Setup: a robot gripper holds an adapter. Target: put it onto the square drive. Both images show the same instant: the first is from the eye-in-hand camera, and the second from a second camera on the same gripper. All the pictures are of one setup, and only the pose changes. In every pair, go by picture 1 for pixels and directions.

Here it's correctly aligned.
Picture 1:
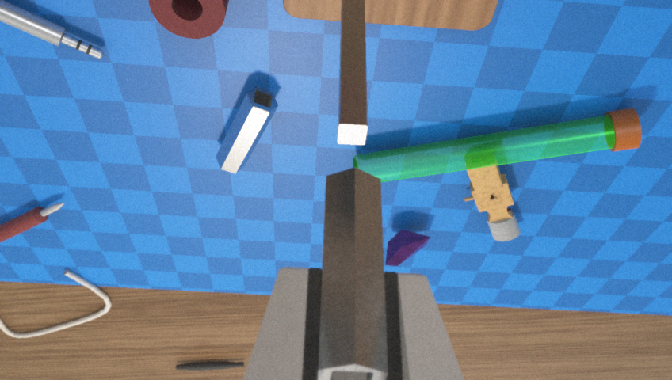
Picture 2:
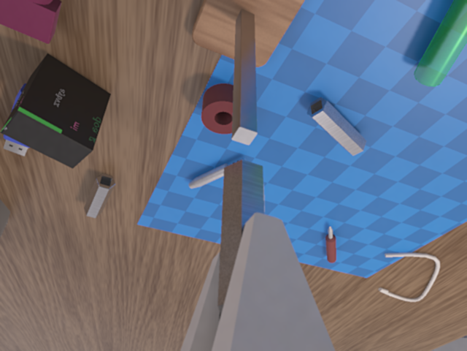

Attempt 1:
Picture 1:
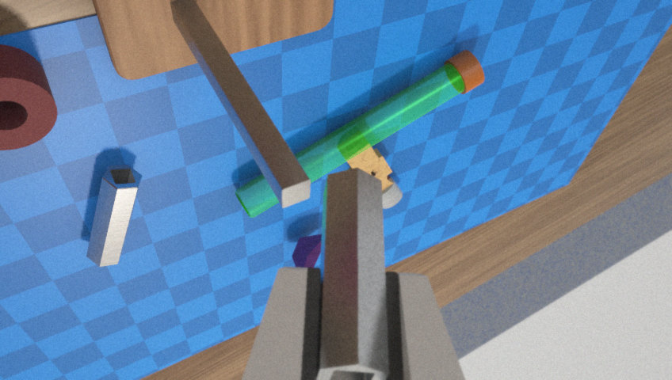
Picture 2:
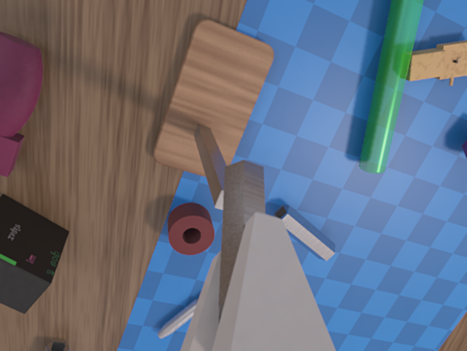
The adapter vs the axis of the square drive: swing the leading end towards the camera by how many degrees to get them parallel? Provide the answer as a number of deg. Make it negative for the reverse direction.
12
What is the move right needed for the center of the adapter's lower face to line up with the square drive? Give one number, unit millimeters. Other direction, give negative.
-10.6
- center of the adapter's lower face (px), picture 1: (352, 186)
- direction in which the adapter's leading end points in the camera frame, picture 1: [0.02, -0.79, 0.62]

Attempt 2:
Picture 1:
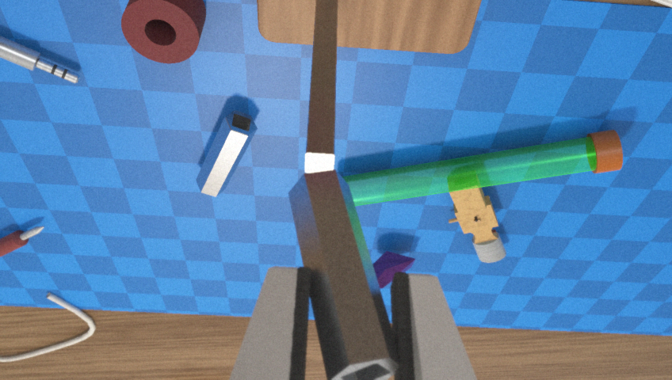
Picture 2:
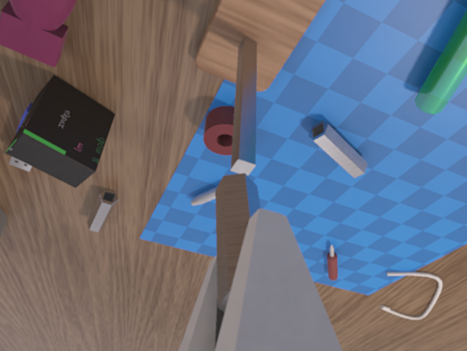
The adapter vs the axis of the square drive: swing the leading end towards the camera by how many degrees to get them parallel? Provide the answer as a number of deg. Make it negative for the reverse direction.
0
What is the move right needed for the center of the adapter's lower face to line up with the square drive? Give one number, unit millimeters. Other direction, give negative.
0.0
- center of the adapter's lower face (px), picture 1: (318, 188)
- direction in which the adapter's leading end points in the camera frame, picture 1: [-0.21, -0.76, 0.61]
